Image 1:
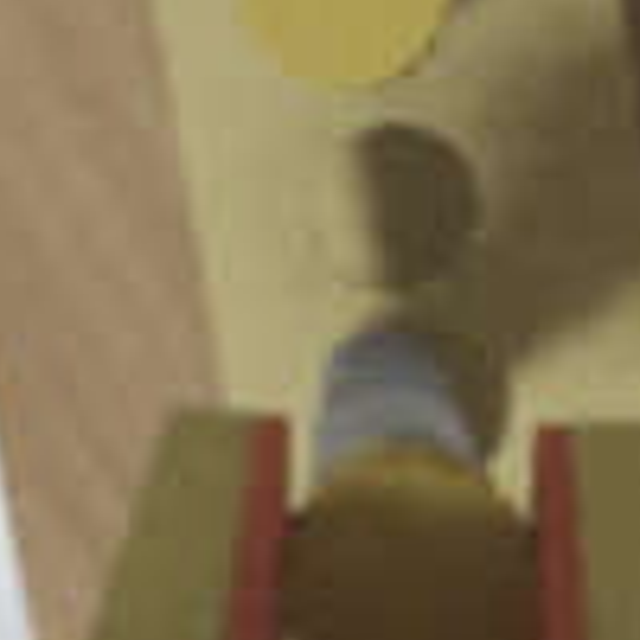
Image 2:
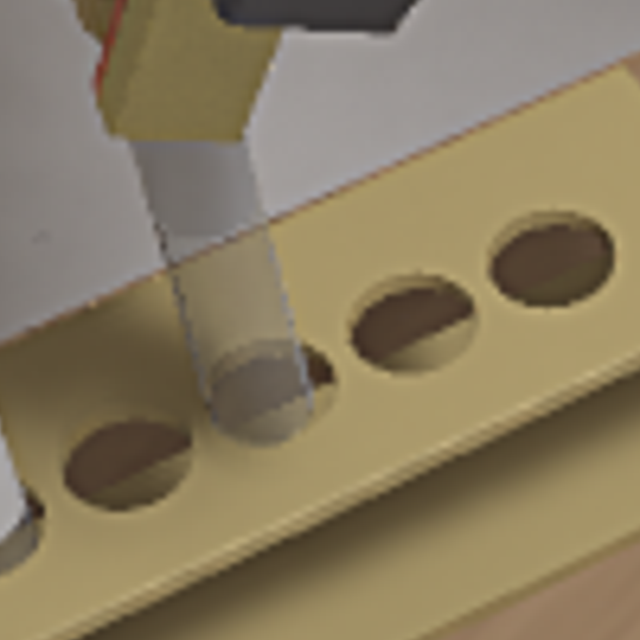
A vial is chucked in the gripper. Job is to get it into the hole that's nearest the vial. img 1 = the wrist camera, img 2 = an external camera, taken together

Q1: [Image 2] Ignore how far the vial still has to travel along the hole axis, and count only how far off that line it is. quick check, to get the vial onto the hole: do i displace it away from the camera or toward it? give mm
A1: away from the camera, 4 mm
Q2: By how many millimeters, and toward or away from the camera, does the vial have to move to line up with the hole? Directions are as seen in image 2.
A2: 4 mm away from the camera.
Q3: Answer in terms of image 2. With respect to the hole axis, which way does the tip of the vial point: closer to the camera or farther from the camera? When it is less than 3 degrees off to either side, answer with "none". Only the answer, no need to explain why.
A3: none
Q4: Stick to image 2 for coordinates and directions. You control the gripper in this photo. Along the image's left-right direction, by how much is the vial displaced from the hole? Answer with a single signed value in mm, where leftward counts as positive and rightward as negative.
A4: +1 mm
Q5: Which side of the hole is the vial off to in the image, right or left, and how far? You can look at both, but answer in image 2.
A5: Left, 1 mm
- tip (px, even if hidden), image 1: x=382, y=391
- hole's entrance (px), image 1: x=427, y=410
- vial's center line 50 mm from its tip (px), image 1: x=400, y=519
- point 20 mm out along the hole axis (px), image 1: x=428, y=453
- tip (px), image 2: x=263, y=411
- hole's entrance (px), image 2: x=271, y=390
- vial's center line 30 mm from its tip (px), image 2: x=210, y=223
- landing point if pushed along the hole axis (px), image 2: x=265, y=420
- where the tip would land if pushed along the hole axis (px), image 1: x=382, y=388
